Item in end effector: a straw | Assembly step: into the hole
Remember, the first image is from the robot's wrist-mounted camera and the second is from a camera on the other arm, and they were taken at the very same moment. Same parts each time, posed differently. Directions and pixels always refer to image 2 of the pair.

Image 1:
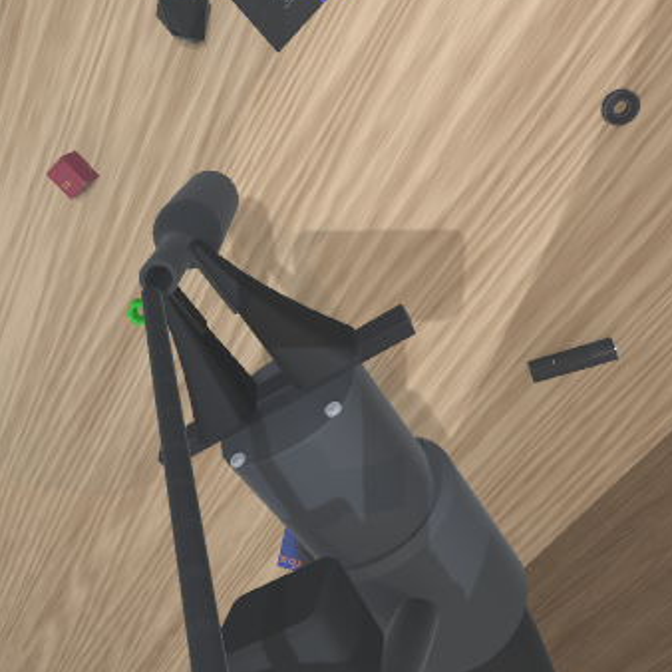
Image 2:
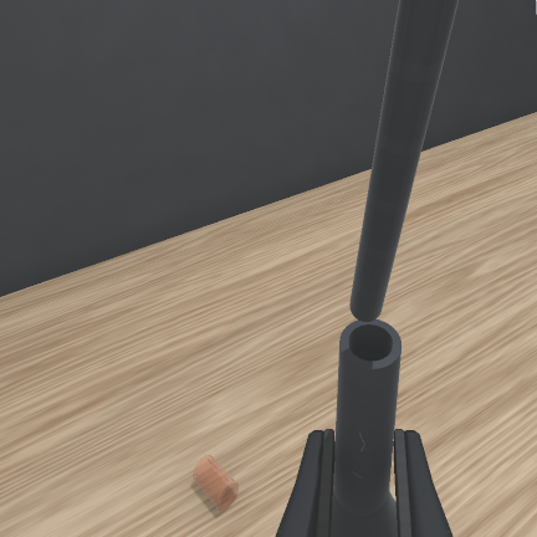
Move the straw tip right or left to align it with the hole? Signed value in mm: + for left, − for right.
-1.1
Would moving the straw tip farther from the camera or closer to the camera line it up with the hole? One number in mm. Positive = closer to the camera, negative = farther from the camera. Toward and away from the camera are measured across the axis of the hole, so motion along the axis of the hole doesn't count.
-1.2
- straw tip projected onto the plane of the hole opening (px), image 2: (363, 347)

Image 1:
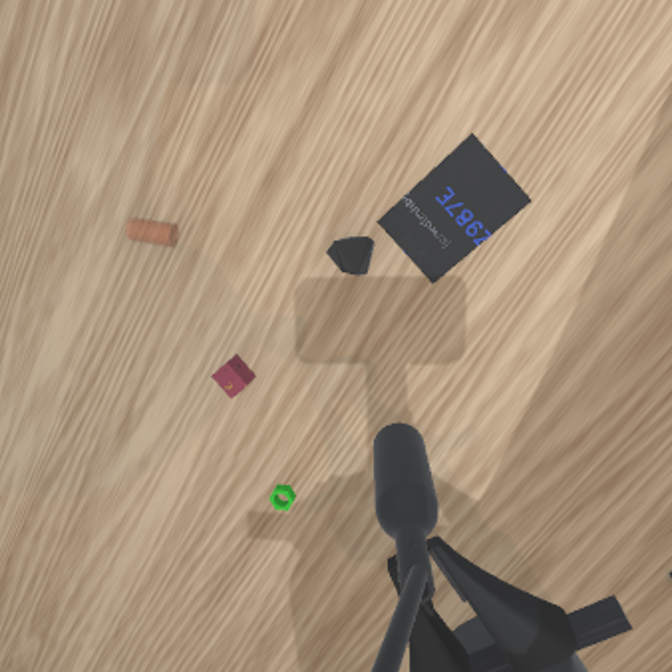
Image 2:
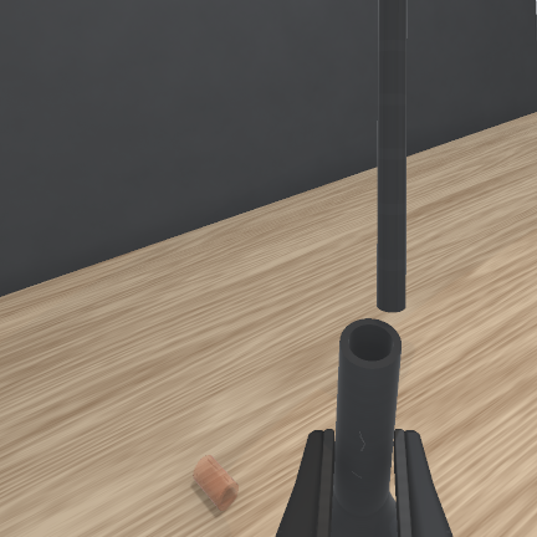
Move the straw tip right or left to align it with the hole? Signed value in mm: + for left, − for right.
3.0
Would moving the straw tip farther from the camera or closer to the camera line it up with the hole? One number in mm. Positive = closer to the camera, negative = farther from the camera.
5.9
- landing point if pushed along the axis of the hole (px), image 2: (390, 317)

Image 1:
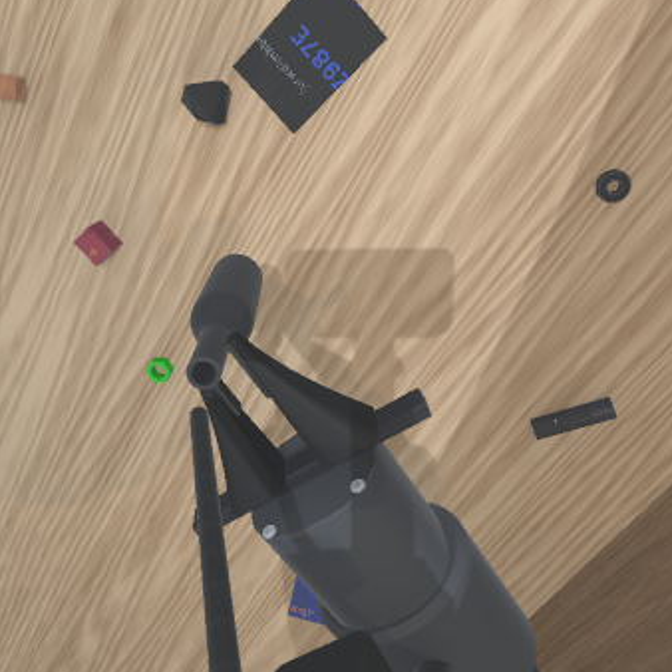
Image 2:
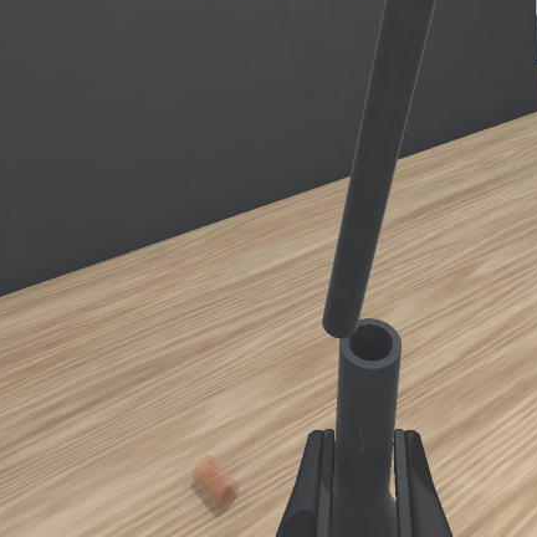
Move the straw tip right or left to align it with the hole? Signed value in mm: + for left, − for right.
-4.9
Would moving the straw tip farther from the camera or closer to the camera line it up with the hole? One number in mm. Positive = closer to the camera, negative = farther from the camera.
-7.1
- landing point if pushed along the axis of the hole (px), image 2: (337, 378)

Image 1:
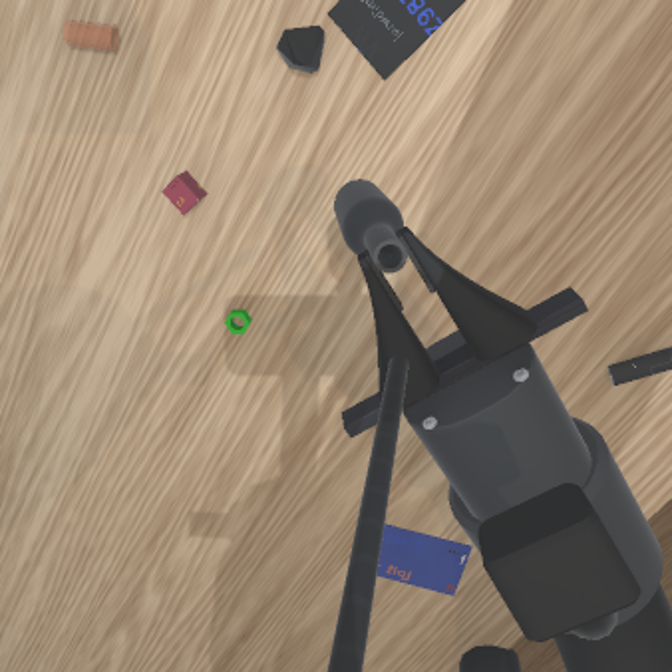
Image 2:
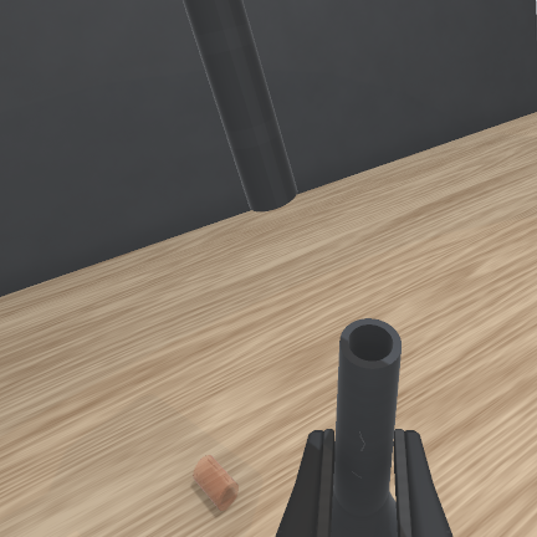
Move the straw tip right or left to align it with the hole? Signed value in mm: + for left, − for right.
-13.2
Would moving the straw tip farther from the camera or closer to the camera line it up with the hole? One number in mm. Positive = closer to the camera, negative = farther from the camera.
-17.0
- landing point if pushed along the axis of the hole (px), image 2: (273, 450)
